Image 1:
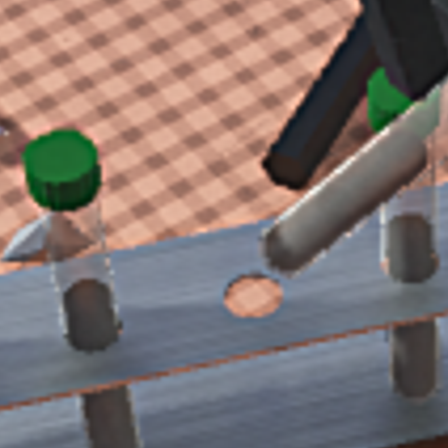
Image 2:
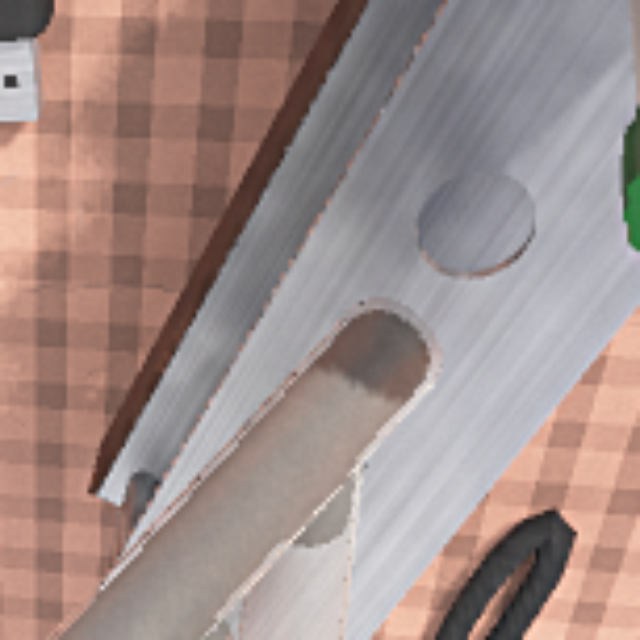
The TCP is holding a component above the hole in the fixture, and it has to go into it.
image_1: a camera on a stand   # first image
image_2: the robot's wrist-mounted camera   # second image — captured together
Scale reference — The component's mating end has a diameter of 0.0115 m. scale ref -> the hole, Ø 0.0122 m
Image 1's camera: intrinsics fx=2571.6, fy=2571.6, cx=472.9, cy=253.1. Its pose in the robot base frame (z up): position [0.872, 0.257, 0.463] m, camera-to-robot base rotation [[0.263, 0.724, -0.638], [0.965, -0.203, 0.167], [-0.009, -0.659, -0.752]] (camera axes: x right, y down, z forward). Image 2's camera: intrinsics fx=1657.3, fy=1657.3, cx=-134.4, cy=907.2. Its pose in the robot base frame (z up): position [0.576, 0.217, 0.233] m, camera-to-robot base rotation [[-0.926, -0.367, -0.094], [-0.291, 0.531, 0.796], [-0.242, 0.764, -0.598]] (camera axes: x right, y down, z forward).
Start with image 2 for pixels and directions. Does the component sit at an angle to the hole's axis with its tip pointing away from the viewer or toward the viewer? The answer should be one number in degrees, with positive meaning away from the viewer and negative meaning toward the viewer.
-14
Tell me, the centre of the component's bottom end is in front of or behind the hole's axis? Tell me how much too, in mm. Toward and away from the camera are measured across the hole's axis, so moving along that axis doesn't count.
2.9 mm behind
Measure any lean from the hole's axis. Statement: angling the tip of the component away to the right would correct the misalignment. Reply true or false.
false
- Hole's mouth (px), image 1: (253, 295)
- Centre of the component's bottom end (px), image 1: (280, 253)
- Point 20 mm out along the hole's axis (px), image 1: (246, 230)
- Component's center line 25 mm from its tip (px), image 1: (339, 205)
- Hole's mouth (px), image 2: (474, 226)
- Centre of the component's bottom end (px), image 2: (397, 340)
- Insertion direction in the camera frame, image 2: [0.24, -0.76, 0.60]
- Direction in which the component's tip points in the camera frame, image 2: [0.66, -0.73, 0.17]
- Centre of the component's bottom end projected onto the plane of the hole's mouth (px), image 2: (405, 255)
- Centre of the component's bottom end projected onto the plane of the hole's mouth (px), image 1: (286, 305)
